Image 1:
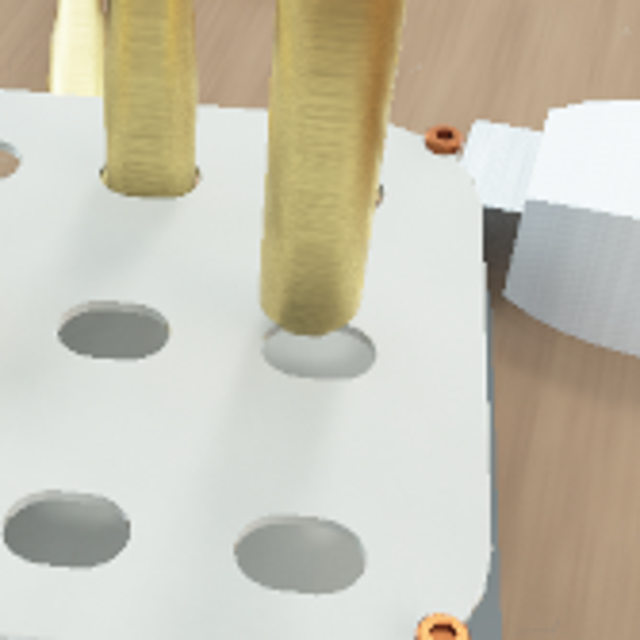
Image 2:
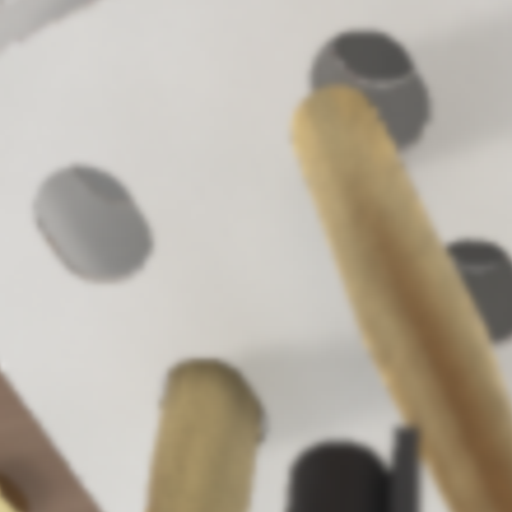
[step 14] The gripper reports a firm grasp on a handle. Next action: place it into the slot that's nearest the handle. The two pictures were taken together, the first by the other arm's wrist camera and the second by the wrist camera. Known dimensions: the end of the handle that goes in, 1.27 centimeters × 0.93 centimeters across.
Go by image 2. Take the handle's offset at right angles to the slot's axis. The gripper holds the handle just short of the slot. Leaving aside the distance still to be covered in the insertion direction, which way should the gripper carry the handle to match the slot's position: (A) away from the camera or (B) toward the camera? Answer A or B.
B
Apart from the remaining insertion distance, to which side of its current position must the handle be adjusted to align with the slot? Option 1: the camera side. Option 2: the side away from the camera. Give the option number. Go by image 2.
1
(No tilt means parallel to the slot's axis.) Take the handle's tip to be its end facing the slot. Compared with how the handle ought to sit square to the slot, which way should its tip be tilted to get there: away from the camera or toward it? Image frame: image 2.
Toward it
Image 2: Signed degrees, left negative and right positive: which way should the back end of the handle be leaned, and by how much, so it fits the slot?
-10°
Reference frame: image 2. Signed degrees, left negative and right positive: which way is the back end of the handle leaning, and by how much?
+10°
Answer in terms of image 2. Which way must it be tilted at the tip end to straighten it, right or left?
right
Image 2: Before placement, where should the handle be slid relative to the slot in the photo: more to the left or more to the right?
It should be slid more to the right.
